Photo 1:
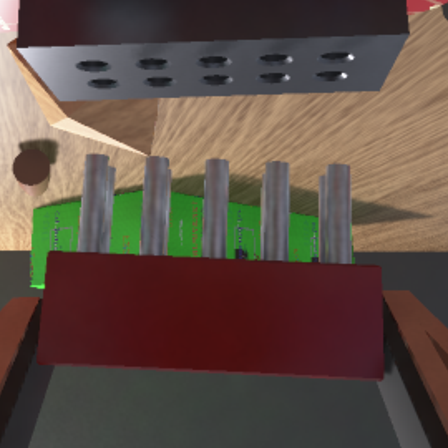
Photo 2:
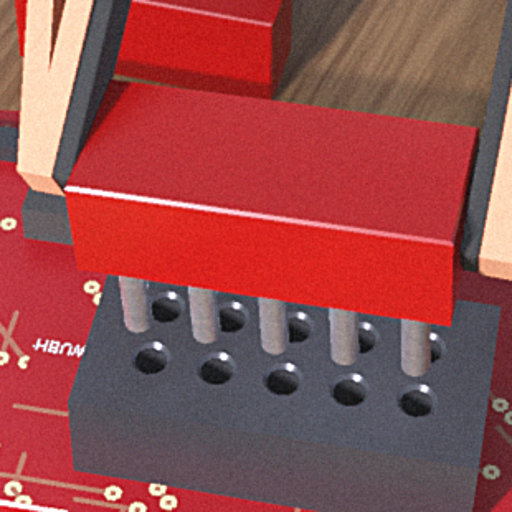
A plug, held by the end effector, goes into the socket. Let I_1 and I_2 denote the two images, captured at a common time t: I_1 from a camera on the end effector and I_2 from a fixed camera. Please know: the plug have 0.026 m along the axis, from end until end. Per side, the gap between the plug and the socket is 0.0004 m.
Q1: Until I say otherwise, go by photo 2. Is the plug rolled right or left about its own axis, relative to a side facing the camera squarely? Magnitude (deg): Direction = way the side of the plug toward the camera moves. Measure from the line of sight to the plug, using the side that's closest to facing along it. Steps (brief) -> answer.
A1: Across its leading end, its midline runs from [136, 293] to [435, 339]
Square to the camera, that would run from [130, 325] to [436, 307]
So it's rolled about 16° left
Answer: Left, 16 degrees
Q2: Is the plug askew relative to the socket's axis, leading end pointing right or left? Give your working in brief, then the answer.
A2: Leading end at [283, 316]
20 mm back along its center line: [276, 196]
If it were straight, that would be at [287, 198]
The difference has a component of 11.3 px left
At about 9.33 px/mm, that's 11.3 / 9.33 = 1.2 mm
Its rear end leans asin(1.2 / 20) = 3° that way, so its leading end points right
Answer: Right
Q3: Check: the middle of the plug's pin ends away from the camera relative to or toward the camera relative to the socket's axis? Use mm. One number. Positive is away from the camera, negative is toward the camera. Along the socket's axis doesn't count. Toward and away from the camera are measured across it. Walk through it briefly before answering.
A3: Photo 2: leading end at [283, 316], socket at [288, 353]
Photo 1: leading end at [217, 166], socket at [214, 71]
Let g be the gap along the axis, d the offset away from photo 2's camera, and s the offset to the right in photo 2
s ≈ -0.8 mm
In photo 2 it looks 4.1 mm out along the axis: 0.62 g + 0.79 d = 4.1
In photo 1 it looks 13.1 mm out along the axis: 0.95 g - 0.3 d - 0.06 s = 13.1
Solving: g = 12.3 mm, d = -4.5 mm
Answer: -4.5
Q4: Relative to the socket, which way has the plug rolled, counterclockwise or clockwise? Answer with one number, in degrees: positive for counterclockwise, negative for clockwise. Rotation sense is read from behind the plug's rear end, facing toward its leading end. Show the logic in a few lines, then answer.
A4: Across its leading end, its midline runs from [136, 293] to [435, 339]
Matched to the socket, that would run from [134, 298] to [436, 334]
So it's rolled about 3° clockwise
Answer: -3
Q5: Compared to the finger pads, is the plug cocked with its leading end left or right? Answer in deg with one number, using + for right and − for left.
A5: 4
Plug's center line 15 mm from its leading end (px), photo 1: [212, 279]
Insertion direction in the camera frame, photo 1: [-0.02, -0.95, 0.31]
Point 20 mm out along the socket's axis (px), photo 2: [293, 243]
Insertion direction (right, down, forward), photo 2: [-0.01, 0.70, 0.71]
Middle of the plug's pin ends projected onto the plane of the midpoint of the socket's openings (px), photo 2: [281, 382]
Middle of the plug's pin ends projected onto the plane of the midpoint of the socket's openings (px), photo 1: [215, 81]
